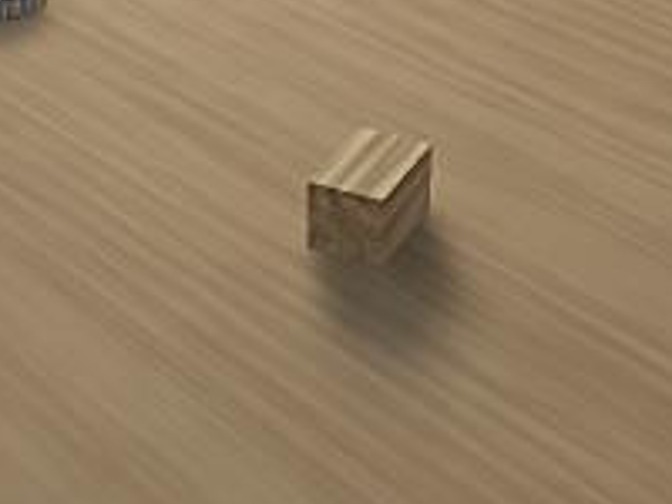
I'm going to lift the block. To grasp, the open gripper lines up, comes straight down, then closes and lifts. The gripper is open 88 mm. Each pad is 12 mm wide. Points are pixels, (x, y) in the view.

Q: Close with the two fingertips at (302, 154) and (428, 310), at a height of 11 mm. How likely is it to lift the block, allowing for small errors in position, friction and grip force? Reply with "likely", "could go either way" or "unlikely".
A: could go either way
